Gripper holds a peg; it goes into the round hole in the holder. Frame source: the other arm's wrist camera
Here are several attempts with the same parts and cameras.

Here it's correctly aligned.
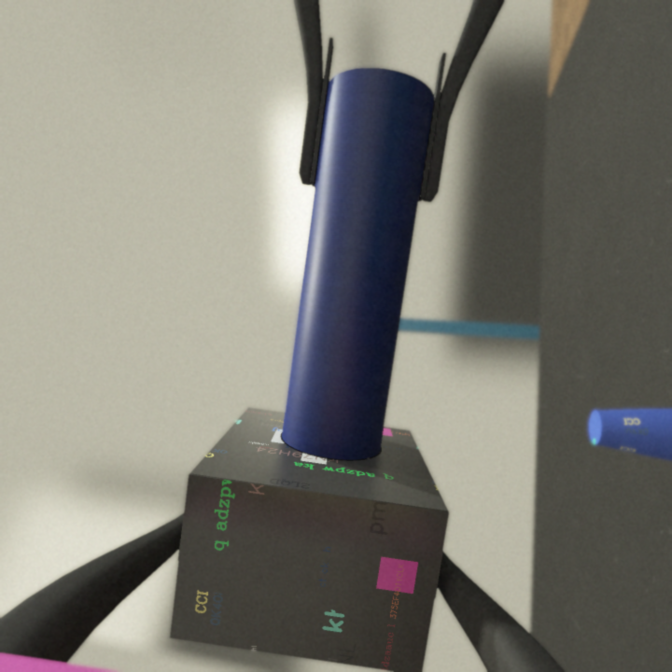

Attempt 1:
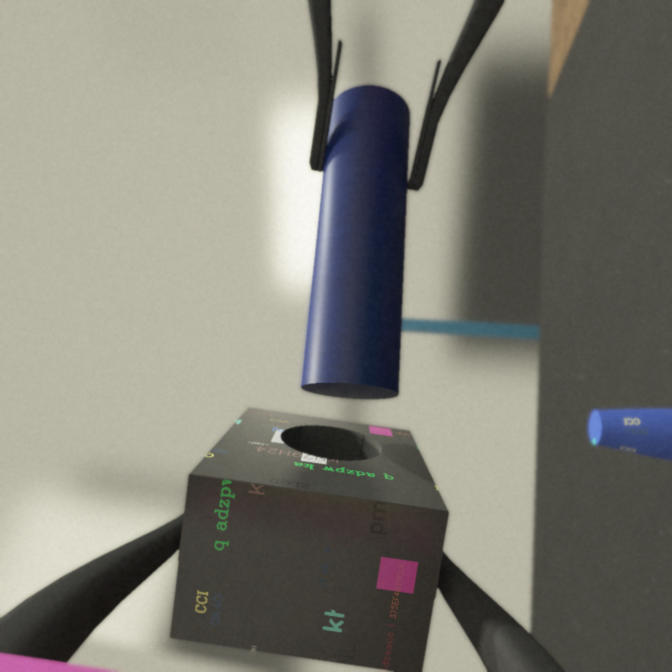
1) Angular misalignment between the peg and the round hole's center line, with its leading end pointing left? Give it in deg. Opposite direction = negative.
-4

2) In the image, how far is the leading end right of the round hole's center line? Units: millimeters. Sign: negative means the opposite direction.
2.8

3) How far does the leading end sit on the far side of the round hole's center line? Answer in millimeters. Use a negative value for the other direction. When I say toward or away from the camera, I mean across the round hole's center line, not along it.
2.2

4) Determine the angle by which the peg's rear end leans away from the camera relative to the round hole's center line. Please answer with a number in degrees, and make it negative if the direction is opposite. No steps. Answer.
21
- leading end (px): (349, 391)
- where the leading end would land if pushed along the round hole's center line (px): (342, 440)

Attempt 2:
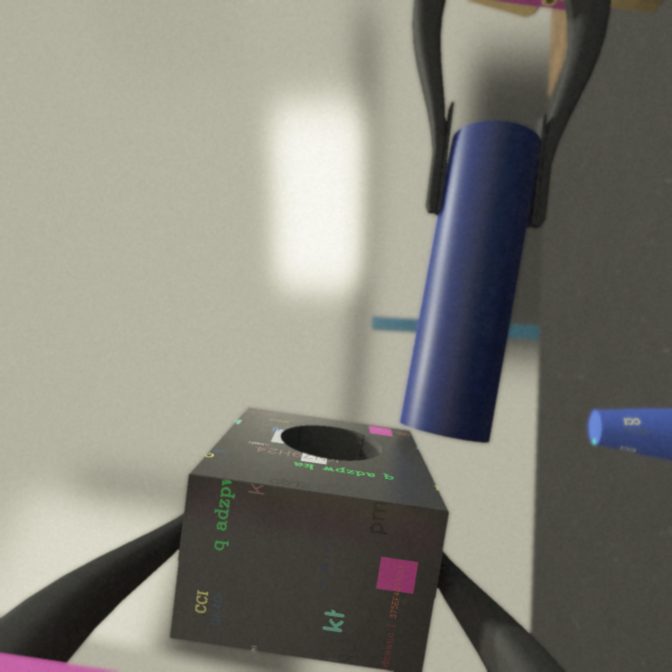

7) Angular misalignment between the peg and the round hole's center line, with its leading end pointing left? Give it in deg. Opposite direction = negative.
2

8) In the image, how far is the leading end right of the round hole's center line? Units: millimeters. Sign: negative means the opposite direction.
28.5

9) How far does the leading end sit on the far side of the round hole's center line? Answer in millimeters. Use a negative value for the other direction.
18.1

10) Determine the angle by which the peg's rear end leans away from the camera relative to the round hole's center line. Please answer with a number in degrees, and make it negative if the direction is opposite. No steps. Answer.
8
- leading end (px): (443, 431)
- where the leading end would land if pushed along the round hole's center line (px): (441, 441)

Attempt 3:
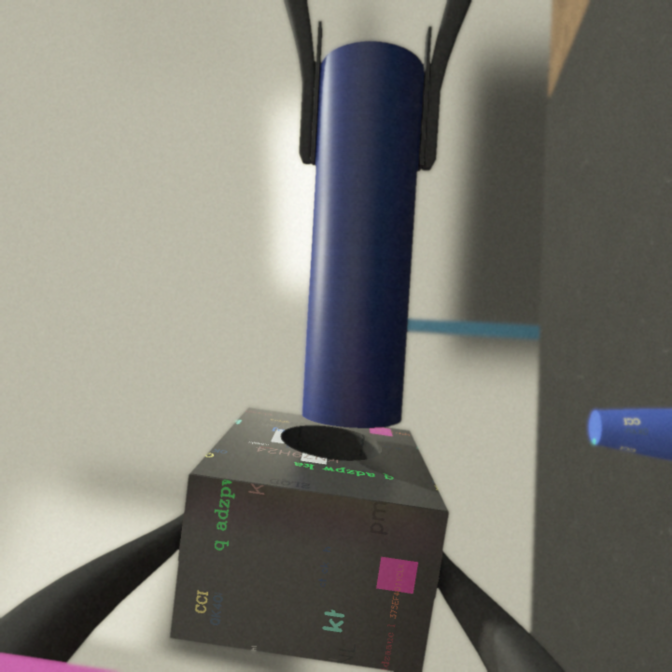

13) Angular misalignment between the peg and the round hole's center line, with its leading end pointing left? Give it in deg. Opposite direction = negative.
-5

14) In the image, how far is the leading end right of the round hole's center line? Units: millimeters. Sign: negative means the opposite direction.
4.1

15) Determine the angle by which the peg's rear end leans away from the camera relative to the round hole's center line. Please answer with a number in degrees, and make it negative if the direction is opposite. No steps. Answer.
3
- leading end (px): (351, 415)
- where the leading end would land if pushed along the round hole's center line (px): (347, 443)

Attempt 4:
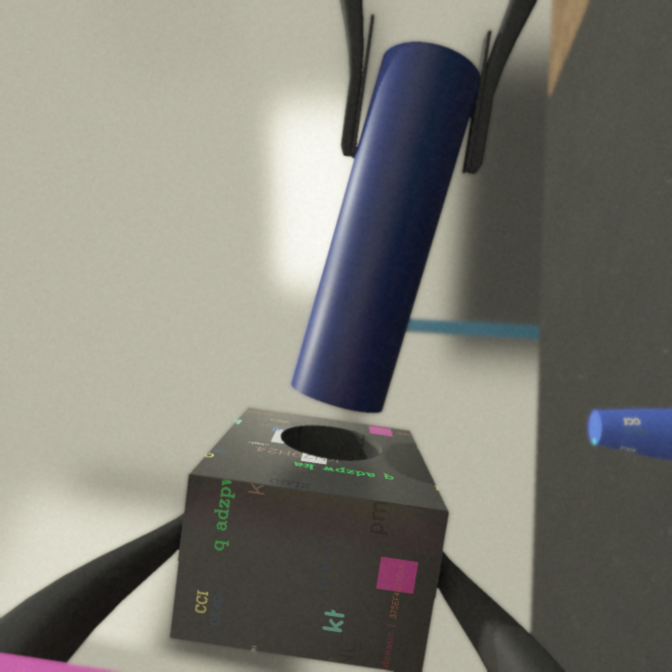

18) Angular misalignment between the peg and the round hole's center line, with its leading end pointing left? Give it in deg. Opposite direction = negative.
8

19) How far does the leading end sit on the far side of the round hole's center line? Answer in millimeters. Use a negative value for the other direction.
5.2

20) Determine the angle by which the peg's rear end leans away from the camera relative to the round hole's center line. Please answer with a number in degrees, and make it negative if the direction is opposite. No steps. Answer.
1
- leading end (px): (336, 396)
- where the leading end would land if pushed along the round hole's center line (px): (331, 434)

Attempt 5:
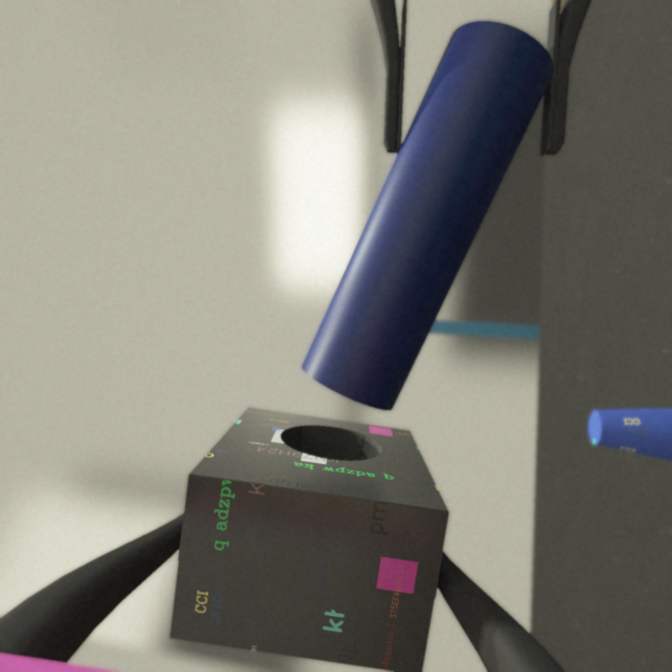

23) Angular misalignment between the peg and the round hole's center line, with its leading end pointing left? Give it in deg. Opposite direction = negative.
17

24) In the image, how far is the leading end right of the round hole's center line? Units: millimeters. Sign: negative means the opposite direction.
2.0

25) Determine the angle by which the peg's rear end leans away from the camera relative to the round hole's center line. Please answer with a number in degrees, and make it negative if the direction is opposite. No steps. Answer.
0
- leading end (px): (347, 386)
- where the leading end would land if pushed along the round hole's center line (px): (339, 442)

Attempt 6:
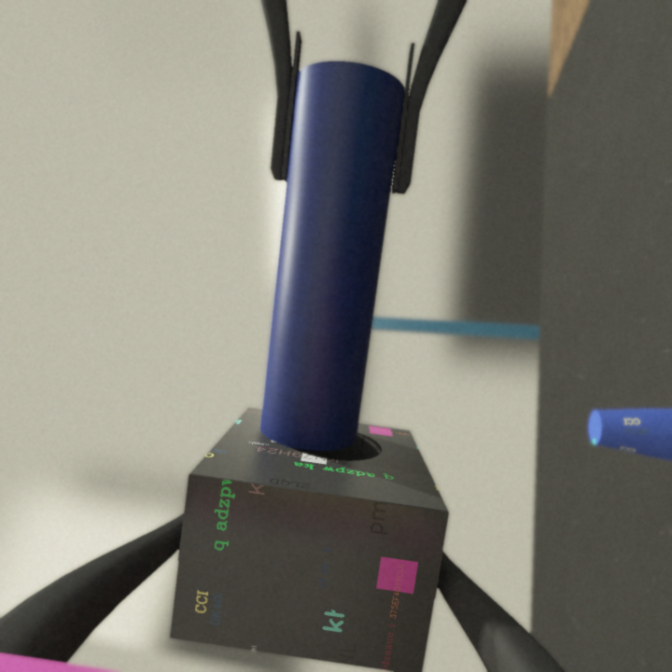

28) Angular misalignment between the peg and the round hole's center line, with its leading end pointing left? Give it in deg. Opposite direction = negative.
-1

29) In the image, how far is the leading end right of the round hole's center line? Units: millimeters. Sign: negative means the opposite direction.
-5.9

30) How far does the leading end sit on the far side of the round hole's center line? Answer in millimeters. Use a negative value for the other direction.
3.2

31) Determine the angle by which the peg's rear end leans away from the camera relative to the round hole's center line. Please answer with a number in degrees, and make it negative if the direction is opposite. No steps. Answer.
-3
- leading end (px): (308, 430)
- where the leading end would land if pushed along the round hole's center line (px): (308, 433)

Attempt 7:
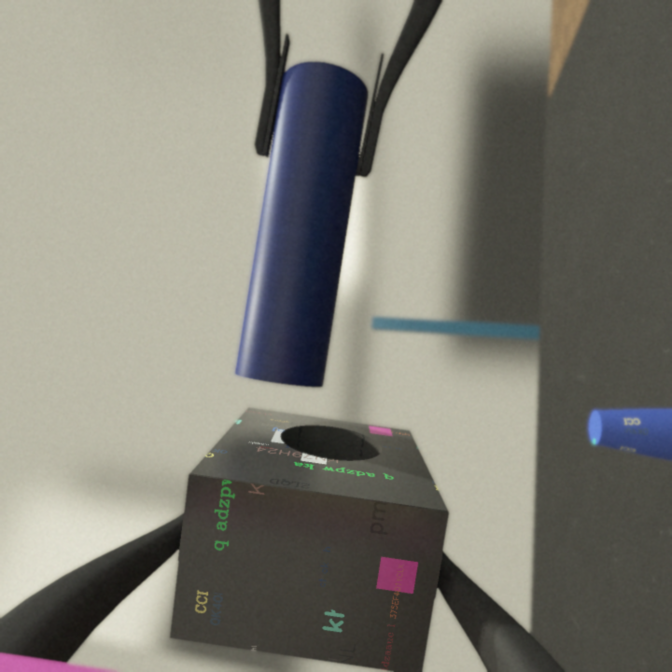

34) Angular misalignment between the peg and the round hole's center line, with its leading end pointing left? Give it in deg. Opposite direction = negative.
1

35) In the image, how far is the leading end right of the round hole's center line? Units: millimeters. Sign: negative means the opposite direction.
-15.7

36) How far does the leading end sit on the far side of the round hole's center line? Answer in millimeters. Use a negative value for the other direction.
15.0

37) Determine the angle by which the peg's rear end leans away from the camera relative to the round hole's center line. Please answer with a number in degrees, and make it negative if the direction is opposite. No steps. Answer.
7
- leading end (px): (279, 380)
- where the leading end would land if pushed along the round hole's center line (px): (274, 416)
